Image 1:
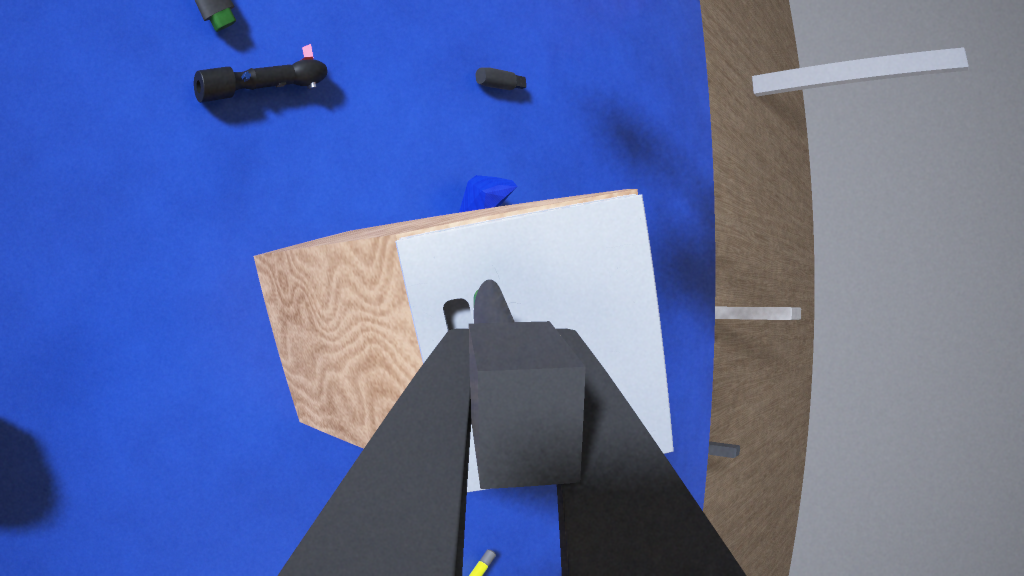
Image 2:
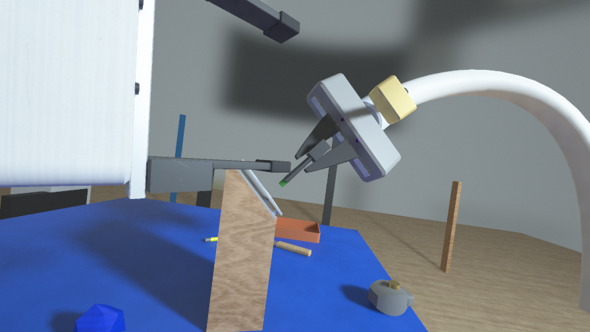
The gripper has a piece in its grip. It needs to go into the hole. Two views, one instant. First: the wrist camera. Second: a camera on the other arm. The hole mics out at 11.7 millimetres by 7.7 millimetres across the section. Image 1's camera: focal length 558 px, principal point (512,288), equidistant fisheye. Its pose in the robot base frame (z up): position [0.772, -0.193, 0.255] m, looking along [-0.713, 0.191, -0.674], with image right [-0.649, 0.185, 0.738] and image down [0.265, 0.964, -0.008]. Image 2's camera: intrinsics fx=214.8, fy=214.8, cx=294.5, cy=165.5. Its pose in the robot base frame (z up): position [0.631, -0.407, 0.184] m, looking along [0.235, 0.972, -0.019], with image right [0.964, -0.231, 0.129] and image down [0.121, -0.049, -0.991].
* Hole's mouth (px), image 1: (458,318)
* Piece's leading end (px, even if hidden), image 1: (487,309)
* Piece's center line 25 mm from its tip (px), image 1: (496,334)
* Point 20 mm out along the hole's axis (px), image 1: (453,337)
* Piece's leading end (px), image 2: (280,185)
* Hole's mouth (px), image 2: (272,199)
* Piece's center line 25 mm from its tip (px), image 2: (296,170)
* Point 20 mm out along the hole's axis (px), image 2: (286,189)
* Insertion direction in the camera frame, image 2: [-0.79, 0.59, -0.16]
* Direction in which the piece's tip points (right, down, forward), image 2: [-0.74, 0.66, -0.15]
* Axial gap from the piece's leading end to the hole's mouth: 0.017 m
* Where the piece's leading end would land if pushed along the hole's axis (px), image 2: (268,194)
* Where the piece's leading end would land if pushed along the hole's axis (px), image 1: (487,295)

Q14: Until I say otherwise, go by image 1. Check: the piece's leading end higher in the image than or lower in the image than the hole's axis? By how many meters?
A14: Higher, 0.007 m

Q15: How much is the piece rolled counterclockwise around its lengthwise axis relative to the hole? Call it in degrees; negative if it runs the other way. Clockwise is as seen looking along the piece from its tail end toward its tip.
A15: -11

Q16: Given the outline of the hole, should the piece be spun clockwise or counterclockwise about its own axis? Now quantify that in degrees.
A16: Counterclockwise, 11°

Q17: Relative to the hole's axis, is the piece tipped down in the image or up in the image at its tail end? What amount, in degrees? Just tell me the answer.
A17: Up, 1°

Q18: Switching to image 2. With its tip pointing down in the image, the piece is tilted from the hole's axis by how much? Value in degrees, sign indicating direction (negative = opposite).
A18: +5

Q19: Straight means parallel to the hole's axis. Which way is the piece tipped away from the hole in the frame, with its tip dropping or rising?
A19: dropping
